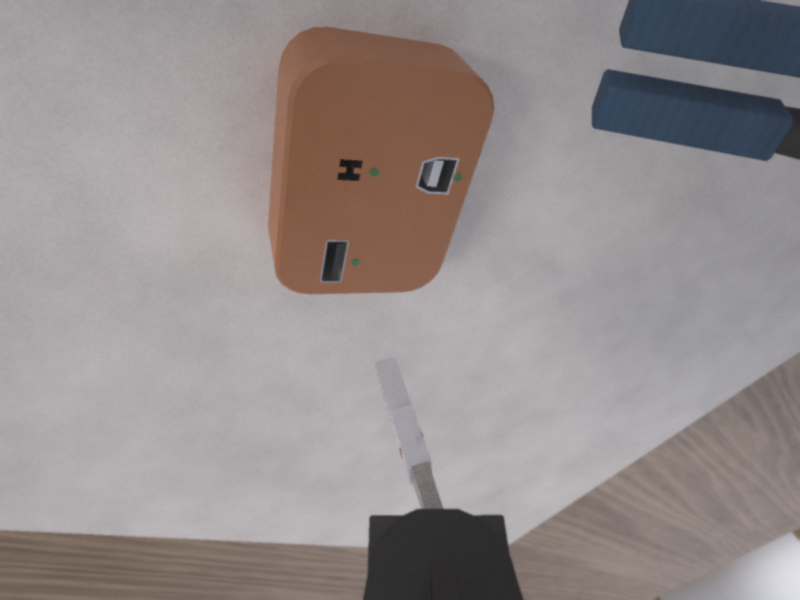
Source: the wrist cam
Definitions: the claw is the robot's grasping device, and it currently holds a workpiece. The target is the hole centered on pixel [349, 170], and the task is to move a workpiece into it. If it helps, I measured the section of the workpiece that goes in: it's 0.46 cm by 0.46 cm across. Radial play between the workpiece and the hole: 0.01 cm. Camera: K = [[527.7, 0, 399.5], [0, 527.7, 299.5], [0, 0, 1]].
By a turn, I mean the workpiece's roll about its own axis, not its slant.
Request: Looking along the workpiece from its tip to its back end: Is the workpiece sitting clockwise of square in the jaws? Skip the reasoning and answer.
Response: yes
